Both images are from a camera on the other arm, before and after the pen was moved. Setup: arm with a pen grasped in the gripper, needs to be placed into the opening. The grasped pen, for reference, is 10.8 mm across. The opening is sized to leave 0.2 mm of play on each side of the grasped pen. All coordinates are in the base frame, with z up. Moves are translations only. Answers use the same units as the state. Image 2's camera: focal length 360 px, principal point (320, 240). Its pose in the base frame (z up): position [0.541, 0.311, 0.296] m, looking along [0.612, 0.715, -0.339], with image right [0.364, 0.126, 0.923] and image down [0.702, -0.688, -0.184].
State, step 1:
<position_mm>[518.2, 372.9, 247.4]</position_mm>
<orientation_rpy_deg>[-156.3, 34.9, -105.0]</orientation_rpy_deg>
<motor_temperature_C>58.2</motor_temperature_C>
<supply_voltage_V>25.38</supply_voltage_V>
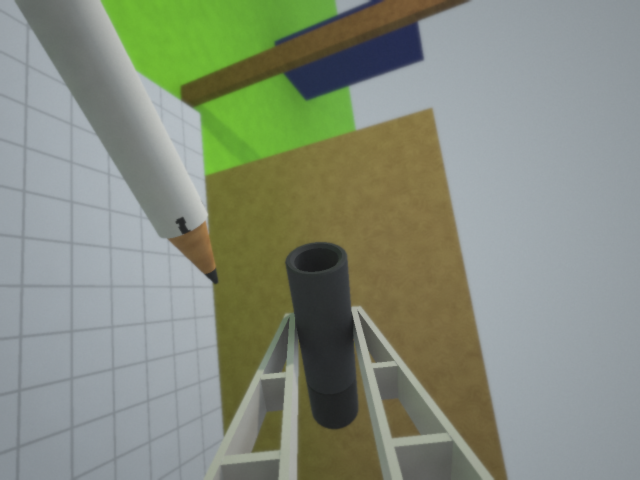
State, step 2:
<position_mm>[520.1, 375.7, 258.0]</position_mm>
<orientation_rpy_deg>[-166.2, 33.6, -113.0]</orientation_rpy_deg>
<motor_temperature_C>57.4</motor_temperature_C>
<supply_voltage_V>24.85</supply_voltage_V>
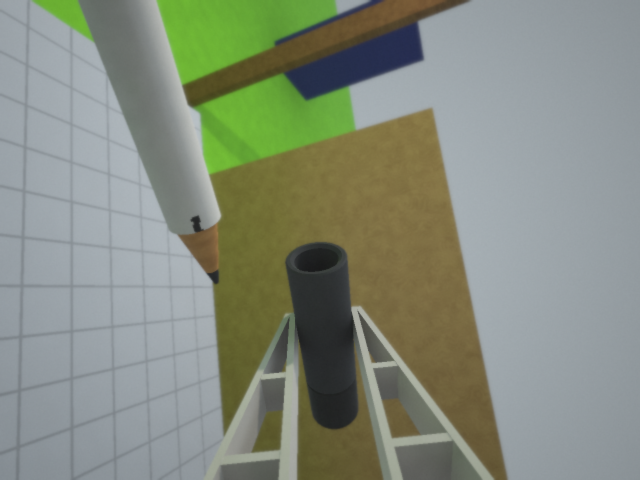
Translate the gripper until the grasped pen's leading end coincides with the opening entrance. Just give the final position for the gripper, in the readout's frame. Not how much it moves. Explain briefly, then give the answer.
Now at [520.1, 375.7, 258.0]
Move by [7.9, 11.1, 20.4]
x: 520.1 + 7.9 = 528.0
y: 375.7 + 11.1 = 386.8
z: 258.0 + 20.4 = 278.4
So: [528.0, 386.8, 278.4]
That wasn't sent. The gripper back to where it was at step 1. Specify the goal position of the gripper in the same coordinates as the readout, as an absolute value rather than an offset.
[518.2, 372.9, 247.4]
